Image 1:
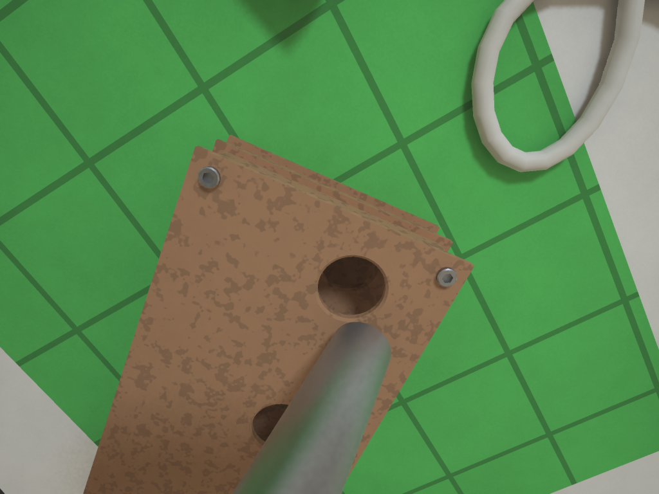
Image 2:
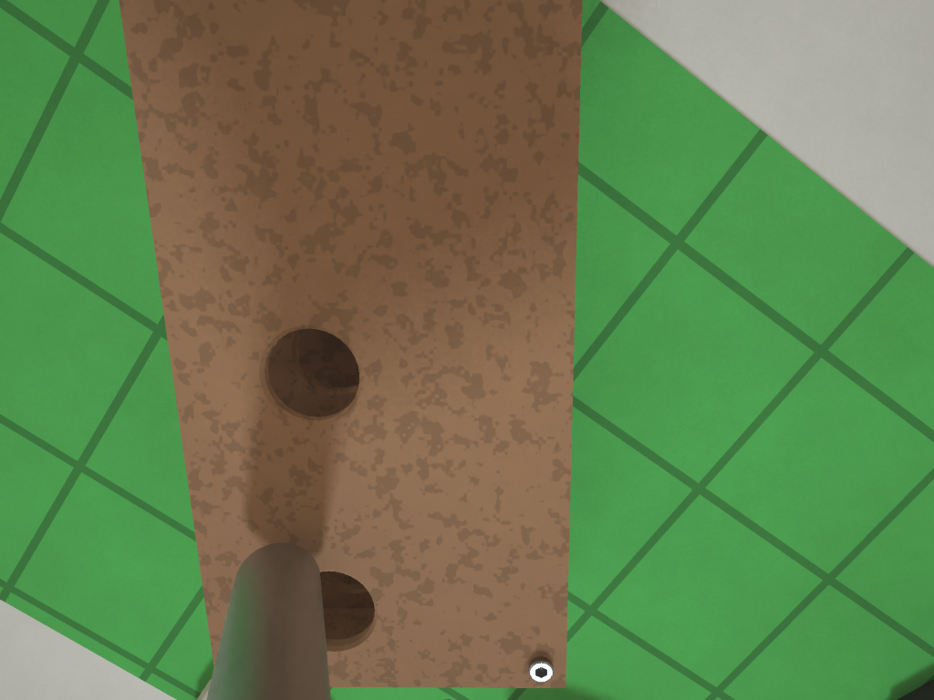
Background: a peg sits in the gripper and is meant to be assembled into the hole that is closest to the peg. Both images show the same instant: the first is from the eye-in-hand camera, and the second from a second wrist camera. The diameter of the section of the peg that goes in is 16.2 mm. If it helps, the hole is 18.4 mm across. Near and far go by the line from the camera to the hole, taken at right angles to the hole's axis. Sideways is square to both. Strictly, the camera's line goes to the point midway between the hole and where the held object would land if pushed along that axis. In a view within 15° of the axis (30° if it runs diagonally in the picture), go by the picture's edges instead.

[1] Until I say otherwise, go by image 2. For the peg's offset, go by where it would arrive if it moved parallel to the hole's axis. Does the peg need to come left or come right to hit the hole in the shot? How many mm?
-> Right, 12 mm
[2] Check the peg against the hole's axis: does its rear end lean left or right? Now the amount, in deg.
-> right, 12°
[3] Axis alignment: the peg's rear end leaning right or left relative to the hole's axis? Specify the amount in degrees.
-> right, 12°
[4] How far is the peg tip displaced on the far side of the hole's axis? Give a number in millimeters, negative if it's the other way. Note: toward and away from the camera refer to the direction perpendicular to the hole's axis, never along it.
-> -7
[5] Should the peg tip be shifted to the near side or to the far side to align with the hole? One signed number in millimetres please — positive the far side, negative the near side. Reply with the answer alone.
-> 7
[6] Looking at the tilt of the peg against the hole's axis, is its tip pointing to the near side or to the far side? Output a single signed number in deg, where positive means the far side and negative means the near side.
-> 16
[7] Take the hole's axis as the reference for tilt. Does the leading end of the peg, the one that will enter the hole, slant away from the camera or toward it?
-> away
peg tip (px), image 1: (361, 349)
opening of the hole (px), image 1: (351, 289)
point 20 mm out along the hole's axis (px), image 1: (356, 328)
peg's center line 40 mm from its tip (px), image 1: (300, 471)
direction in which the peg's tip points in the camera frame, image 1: [0.34, -0.33, 0.88]
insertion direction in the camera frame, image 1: [0.00, -0.33, 0.94]
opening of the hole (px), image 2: (330, 611)
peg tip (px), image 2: (278, 583)
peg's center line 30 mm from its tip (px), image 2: (271, 674)
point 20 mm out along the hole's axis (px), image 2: (302, 686)
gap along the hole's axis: 7 mm
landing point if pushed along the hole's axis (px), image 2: (289, 562)
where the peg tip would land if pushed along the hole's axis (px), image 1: (359, 334)
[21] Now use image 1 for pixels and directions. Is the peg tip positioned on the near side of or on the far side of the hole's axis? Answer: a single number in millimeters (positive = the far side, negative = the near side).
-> 14
